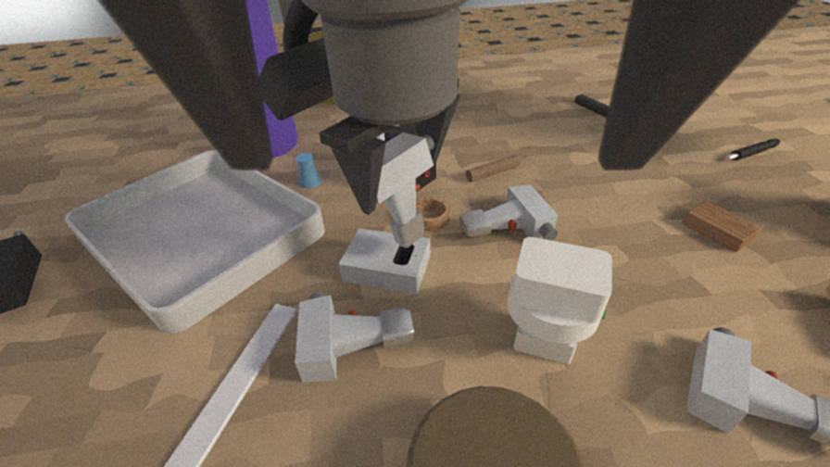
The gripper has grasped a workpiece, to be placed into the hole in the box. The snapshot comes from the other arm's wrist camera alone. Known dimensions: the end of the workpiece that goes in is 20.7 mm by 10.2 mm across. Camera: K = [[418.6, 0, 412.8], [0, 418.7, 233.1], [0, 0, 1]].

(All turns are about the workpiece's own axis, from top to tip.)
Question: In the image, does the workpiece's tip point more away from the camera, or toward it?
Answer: Away
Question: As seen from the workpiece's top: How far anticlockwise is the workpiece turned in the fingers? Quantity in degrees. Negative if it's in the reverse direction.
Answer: -7
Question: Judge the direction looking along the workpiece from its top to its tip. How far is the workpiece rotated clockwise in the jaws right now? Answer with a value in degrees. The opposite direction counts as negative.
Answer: 7
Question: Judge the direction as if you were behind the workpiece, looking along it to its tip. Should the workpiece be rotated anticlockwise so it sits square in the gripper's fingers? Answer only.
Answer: Yes
